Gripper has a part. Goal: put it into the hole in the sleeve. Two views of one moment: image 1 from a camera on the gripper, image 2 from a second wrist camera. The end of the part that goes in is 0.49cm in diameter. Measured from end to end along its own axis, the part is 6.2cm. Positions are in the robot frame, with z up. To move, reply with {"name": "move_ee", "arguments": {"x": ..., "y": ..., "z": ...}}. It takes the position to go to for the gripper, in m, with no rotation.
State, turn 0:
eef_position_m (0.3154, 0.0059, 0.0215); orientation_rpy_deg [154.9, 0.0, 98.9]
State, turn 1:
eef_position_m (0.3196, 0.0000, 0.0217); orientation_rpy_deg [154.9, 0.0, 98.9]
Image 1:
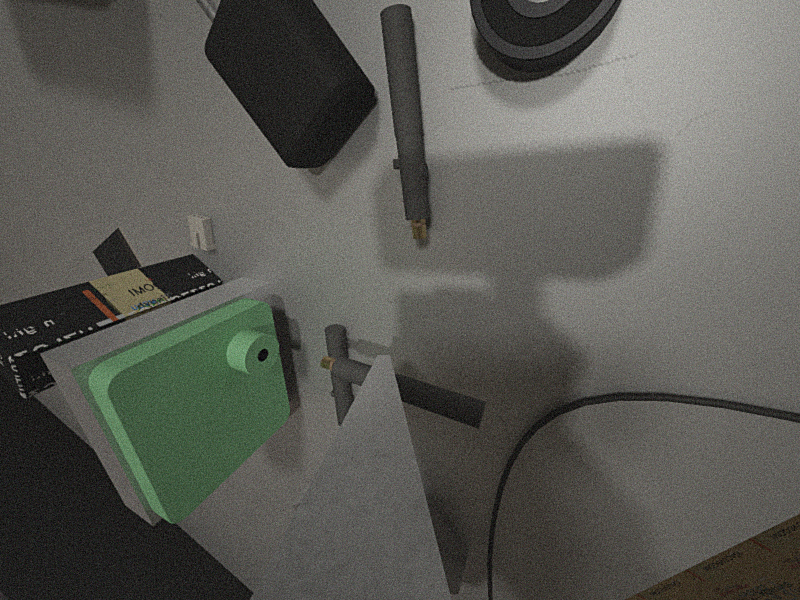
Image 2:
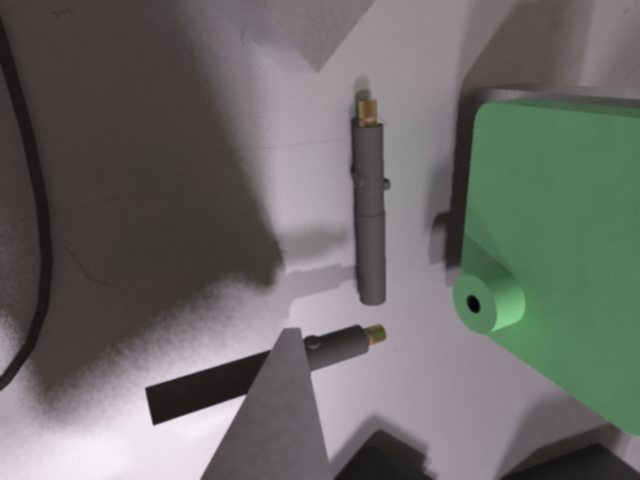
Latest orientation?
[154.9, 0.0, 98.9]
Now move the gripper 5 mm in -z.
{"name": "move_ee", "arguments": {"x": 0.3196, "y": 0.0000, "z": 0.0167}}
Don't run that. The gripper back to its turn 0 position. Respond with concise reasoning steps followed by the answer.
Now at (0.3196, 0.0000, 0.0217)
Move by (-0.0042, 0.0059, -0.0002)
x: 0.3196 - 0.0042 = 0.3154
y: 0.0000 + 0.0059 = 0.0059
z: 0.0217 - 0.0002 = 0.0215
Answer: {"name": "move_ee", "arguments": {"x": 0.3154, "y": 0.0059, "z": 0.0215}}
